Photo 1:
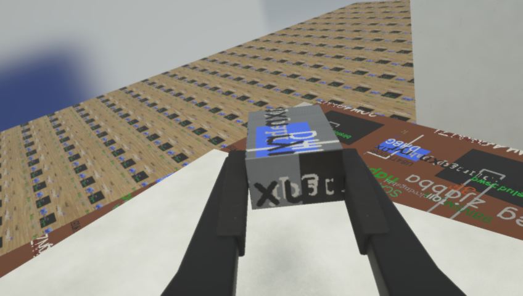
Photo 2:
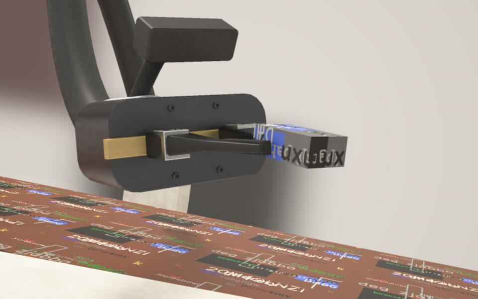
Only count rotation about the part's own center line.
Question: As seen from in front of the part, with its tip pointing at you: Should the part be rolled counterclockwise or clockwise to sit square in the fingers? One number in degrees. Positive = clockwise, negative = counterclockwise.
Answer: -5
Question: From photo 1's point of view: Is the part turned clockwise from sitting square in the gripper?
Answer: No
